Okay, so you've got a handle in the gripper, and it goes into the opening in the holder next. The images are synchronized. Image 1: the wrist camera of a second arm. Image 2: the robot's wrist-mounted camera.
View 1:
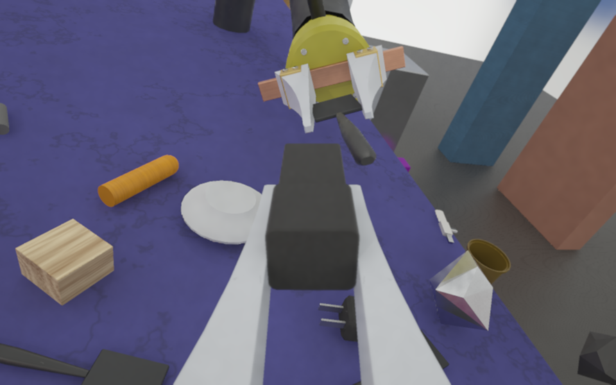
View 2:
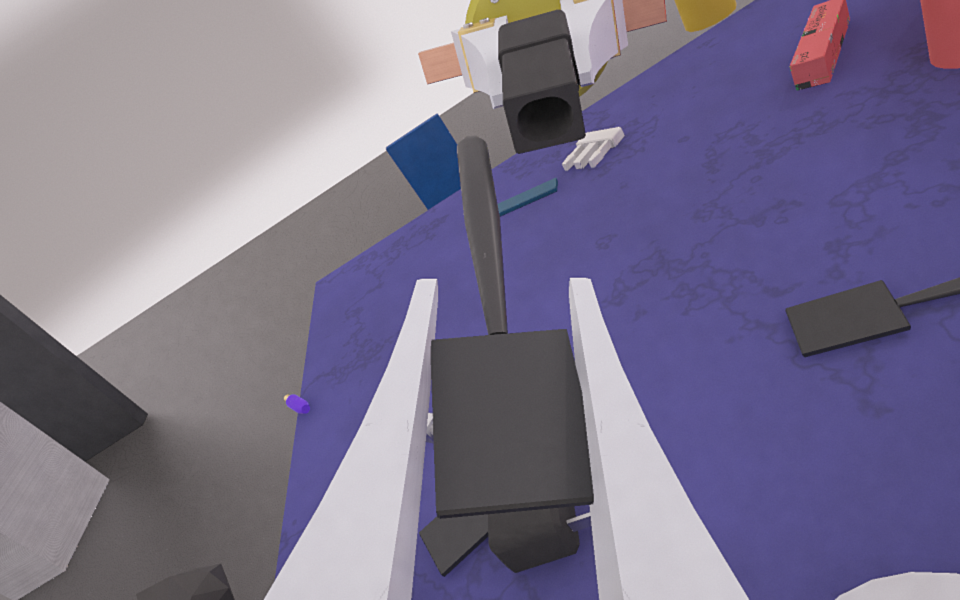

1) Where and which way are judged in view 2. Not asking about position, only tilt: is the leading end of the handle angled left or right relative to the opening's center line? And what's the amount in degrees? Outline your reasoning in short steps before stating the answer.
Leading end at (471, 140)
50 mm back along its center line: (485, 245)
If it were straight, that would be at (464, 236)
The difference has a component of 20.9 px right
At about 3.95 px/mm, that's 20.9 / 3.95 = 5.3 mm
Its back end leans asin(5.3 / 50) = 6° that way, so its leading end points left
=> 6 degrees left
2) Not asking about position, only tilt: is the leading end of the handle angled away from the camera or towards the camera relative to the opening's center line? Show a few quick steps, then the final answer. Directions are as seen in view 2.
If it were straight, the handle would be seen about 28° from end-on
It's seen about 31° from end-on
Its back end leans 31 - 28 = 3° away from the camera, so its leading end points towards the camera
=> towards
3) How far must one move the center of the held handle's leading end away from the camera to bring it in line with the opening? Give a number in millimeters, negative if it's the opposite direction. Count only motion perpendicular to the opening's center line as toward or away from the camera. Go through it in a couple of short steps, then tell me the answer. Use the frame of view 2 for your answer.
View 2: leading end at (471, 140), opening at (544, 119)
View 1: leading end at (367, 160), opening at (312, 164)
Let g be the gap along the axis, d the offset away from view 2's camera, and s the offset to the right in view 2
s ≈ -22.9 mm
In view 2 it looks 2.8 mm out along the axis: 0.44 g + 0.89 d + 0.12 s = 2.8
In view 1 it looks 1.5 mm out along the axis: 0.44 g - 0.88 d - 0.2 s = 1.5
Solving: g = 2.7 mm, d = 4.9 mm
=> -4.9
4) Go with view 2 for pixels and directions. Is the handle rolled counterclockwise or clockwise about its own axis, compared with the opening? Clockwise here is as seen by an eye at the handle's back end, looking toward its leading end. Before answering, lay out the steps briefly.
Across its leading end, its midline runs from (462, 141) to (480, 140)
Matched to the opening, that would run from (462, 143) to (480, 138)
So it's rolled about 14° clockwise
=> clockwise
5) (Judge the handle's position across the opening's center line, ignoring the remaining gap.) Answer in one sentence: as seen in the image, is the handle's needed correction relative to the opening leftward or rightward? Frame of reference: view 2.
Its needed correction is rightward.
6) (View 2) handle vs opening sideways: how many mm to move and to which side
22.9 mm, right
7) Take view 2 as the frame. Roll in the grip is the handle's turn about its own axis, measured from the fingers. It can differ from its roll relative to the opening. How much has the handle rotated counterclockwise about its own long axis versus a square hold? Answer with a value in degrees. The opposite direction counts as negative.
0
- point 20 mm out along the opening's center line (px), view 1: (312, 145)
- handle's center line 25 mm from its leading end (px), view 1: (356, 142)
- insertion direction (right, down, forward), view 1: [-0.01, 0.50, -0.86]
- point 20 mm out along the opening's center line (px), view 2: (548, 151)
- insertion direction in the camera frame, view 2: [0.03, -0.67, 0.74]
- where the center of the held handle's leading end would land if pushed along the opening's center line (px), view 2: (471, 136)
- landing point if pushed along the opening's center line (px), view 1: (368, 163)
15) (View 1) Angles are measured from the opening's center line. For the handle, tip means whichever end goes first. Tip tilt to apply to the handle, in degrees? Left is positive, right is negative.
+6°
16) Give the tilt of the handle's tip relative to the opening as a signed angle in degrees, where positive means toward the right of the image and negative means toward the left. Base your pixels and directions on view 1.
+6°
